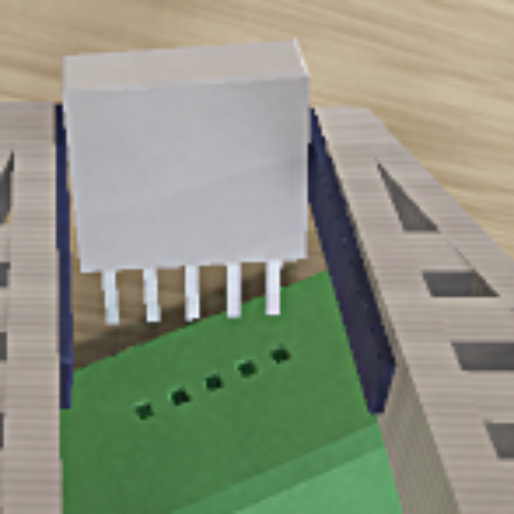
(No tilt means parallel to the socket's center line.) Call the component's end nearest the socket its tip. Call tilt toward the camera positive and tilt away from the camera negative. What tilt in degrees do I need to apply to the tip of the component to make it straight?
+3°

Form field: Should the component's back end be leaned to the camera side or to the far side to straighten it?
The back end should be leaned 3° to the far side.

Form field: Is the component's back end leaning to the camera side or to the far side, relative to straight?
The back end leans 3° to the camera side.

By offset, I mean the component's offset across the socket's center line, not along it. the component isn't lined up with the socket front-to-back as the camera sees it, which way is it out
forward, toward the camera

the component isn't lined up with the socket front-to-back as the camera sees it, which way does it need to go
back, away from the camera

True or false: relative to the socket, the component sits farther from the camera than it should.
False

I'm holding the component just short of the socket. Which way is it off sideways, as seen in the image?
Left.

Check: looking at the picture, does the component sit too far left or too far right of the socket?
Too far left

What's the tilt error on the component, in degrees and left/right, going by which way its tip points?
4° left

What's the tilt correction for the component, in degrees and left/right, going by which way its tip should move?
4° right

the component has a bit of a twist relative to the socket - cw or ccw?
cw

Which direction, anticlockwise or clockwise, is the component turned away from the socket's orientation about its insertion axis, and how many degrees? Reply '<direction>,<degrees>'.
clockwise,19
